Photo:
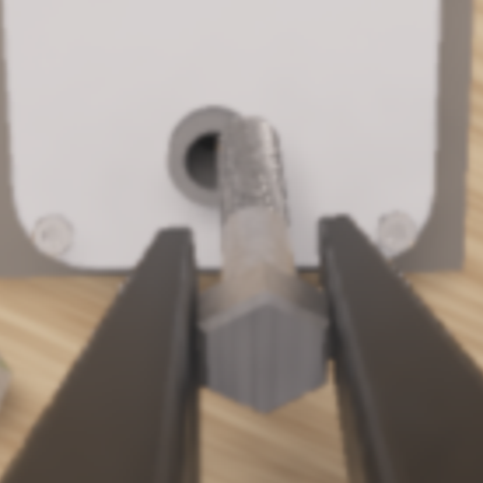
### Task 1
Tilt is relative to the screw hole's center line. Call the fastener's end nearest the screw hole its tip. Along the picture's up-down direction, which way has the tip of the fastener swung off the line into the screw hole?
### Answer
Upward
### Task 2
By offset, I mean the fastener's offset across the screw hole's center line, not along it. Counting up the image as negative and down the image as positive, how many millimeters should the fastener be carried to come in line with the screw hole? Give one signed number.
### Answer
+4.0 mm
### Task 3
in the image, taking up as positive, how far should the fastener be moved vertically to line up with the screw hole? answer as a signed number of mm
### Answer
-4.0 mm
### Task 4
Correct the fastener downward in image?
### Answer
Yes
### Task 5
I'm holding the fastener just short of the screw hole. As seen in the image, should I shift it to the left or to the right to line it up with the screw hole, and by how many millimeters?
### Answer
To the left, 4.6 mm
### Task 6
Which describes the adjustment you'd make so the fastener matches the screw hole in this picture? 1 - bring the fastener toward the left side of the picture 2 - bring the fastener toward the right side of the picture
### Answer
1
